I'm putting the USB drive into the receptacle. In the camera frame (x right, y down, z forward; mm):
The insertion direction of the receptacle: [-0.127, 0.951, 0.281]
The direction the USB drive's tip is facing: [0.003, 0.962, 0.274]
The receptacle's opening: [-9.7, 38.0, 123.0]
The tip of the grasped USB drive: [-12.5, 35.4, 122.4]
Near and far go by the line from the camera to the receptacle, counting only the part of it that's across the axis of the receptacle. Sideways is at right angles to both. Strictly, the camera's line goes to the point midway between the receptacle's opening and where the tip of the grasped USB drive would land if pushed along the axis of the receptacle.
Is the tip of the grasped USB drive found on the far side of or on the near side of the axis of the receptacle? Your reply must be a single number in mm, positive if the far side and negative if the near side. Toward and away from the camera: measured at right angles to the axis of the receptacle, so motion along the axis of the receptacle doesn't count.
0
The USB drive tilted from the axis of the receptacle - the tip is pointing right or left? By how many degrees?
7° right
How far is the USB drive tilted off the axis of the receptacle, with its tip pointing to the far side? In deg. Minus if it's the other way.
-1
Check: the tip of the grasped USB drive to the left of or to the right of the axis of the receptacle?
Left
